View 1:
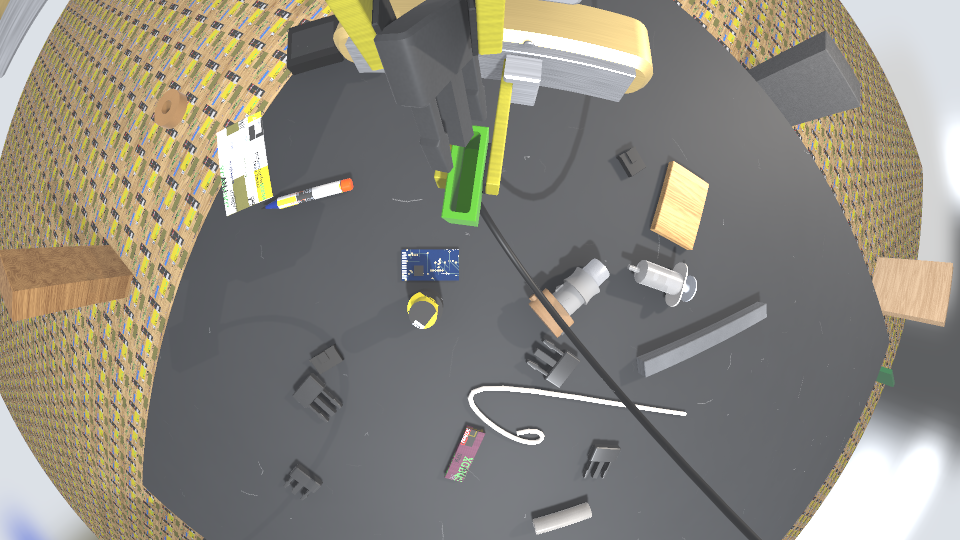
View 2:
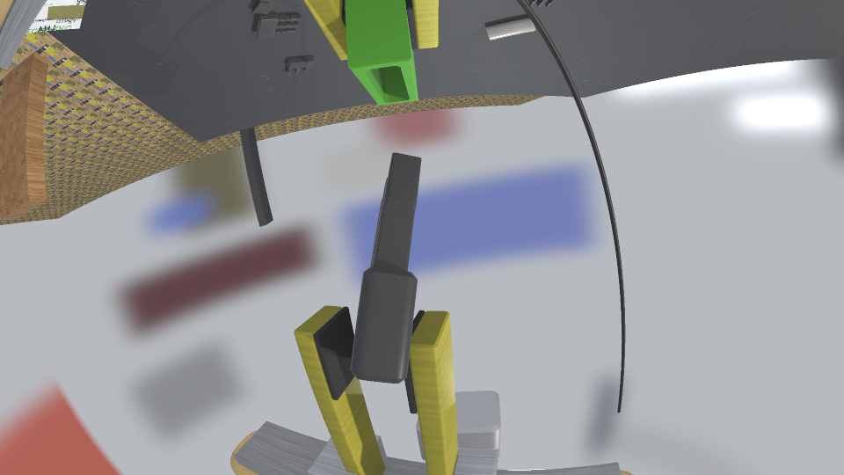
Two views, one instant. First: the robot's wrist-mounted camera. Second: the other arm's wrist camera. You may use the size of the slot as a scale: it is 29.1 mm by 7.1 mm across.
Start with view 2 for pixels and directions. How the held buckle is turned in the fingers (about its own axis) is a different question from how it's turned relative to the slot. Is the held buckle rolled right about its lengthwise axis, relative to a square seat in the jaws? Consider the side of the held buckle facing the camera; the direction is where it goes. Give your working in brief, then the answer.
Across its leading end, its midline runs from (385, 181) to (410, 186)
Square in the fingers, that would run from (386, 184) to (410, 183)
So it's rolled about 28° right
=> yes

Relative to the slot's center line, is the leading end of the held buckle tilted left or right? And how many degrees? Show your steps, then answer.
Leading end at (398, 183)
30 mm back along its center line: (378, 320)
If it were straight, that would be at (412, 307)
The difference has a component of 30.7 px left
At about 4.51 px/mm, that's 30.7 / 4.51 = 6.8 mm
Its tail end leans asin(6.8 / 30) = 13° that way, so its leading end points right
=> right, 13°

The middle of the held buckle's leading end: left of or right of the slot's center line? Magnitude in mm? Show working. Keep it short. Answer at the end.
Leading end at (398, 183), slot at (390, 87)
Gap along the axis ≈ 23.2 mm
Pushed straight in, it lands at (388, 84)
Its miss has a component of 2.3 px left
Scale that way ≈ 4.33 px/mm
Offset = 2.3 / 4.33 = 0.5 mm
=> left, 0.5 mm

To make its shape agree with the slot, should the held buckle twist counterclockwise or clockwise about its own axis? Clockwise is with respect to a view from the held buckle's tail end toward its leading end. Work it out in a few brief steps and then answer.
Across its leading end, its midline runs from (385, 181) to (410, 186)
Matched to the slot, that would run from (385, 182) to (410, 184)
So it's rolled about 14° clockwise
=> counterclockwise

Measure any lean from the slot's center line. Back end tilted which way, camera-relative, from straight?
Toward the camera.

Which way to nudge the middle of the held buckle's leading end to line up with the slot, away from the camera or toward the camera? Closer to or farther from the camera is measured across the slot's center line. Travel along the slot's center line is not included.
away

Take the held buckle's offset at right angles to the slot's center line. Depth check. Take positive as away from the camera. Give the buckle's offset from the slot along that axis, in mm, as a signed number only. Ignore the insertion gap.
-3.1
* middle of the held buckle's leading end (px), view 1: (460, 140)
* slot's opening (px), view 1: (465, 170)
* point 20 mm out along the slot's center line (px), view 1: (460, 154)
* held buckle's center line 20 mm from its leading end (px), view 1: (446, 79)
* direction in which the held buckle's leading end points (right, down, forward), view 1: [0.13, 0.47, 0.87]
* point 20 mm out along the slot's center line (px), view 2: (398, 169)
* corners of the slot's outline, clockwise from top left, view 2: (363, 70), (399, 65), (409, 100), (384, 103)
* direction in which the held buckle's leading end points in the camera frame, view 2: [0.11, -0.95, 0.31]
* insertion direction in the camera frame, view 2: [-0.10, -0.97, -0.21]
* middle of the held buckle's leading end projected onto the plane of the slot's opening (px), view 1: (465, 161)
